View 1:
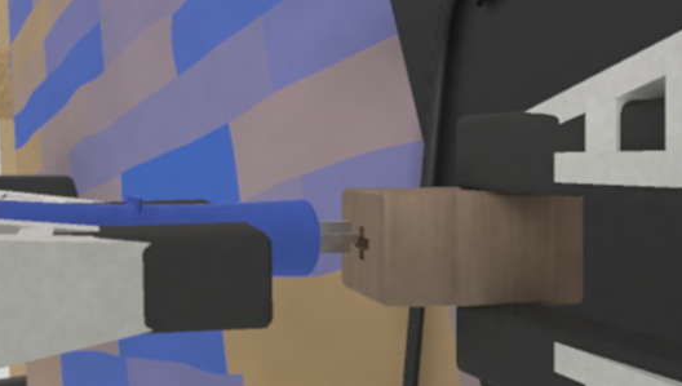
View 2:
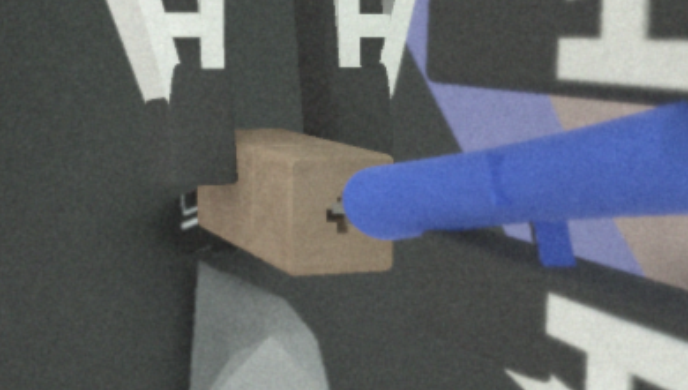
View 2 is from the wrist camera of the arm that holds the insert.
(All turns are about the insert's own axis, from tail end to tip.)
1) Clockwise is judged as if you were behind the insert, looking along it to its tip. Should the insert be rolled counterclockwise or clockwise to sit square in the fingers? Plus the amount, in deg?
1 degree clockwise
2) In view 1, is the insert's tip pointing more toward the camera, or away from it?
Away
